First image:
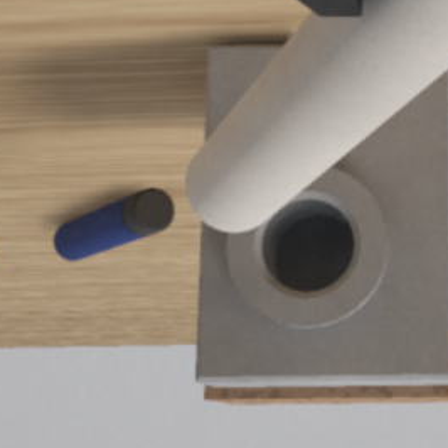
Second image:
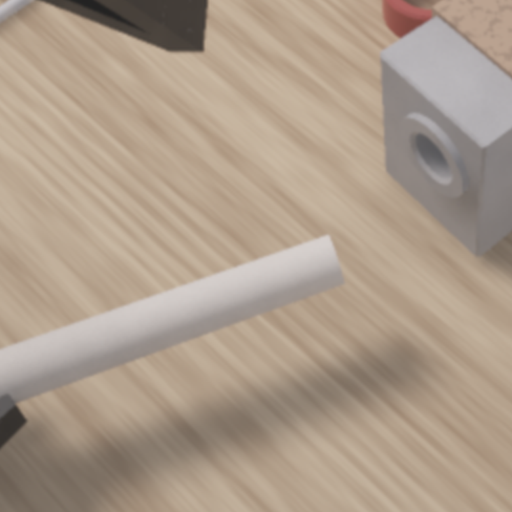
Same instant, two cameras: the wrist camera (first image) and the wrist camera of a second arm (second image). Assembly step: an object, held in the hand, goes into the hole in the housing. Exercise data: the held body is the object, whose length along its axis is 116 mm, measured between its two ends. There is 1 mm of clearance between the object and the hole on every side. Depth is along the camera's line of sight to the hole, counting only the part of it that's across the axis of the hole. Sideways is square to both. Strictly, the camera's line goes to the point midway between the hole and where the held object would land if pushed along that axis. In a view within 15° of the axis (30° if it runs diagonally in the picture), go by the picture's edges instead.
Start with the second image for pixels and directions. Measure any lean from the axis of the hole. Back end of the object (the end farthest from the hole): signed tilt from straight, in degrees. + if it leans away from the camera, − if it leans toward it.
12°
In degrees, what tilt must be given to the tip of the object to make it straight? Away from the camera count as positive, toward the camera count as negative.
+12°
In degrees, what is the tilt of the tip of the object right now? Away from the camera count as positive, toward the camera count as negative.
-12°
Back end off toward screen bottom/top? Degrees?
Toward screen top, 17°
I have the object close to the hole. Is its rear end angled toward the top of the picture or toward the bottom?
Top
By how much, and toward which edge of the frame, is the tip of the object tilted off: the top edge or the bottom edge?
17° toward the bottom edge
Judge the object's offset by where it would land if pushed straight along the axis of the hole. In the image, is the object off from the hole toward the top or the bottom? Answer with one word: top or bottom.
bottom
